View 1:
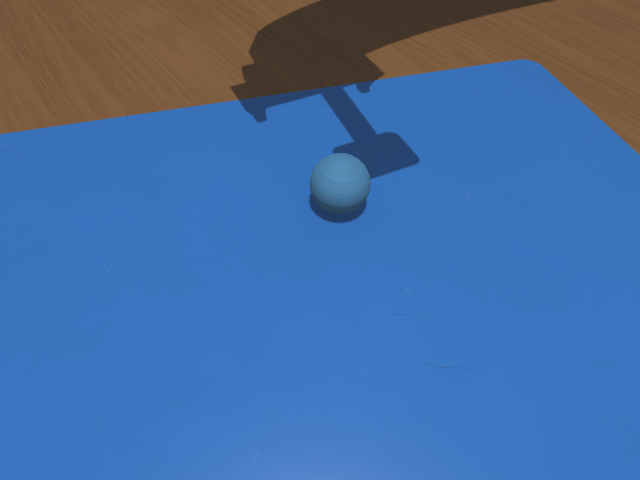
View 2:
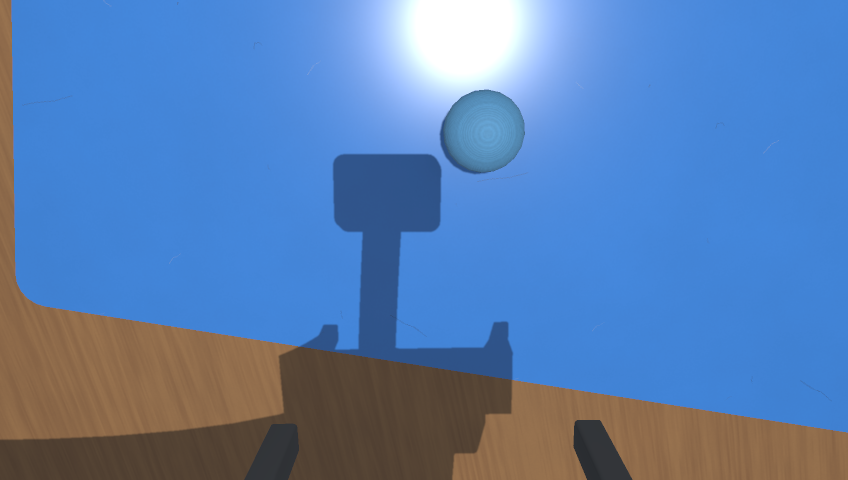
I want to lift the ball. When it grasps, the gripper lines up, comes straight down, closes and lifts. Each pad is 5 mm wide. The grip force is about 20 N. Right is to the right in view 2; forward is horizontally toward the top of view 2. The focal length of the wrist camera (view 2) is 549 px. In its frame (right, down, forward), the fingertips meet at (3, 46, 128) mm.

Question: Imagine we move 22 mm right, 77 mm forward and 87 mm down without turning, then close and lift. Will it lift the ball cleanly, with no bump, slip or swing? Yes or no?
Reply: No
